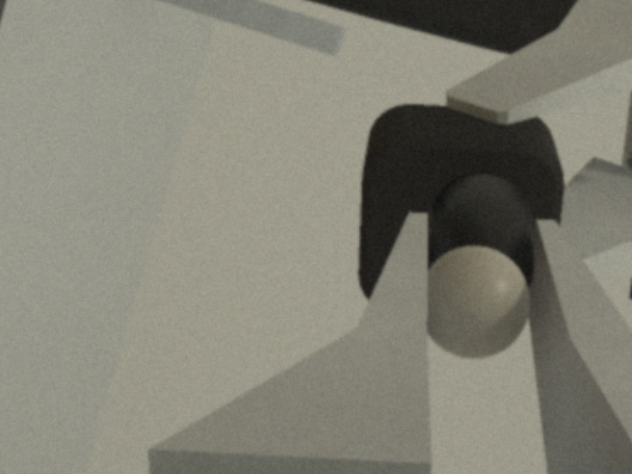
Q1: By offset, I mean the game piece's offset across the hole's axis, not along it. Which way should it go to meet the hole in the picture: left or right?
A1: Left
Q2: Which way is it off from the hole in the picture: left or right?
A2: Right
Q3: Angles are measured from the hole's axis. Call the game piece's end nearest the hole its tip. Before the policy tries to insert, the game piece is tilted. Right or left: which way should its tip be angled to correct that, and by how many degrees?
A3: Left, 3 degrees
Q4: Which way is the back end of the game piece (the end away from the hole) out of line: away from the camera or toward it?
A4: Toward it
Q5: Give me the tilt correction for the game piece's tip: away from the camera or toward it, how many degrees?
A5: Toward the camera, 9°
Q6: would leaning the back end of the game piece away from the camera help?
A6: yes
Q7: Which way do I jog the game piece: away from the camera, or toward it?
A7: away
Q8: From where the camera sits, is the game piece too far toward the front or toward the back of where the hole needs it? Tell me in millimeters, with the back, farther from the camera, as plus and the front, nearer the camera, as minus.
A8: -4 mm
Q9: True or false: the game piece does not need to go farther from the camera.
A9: False
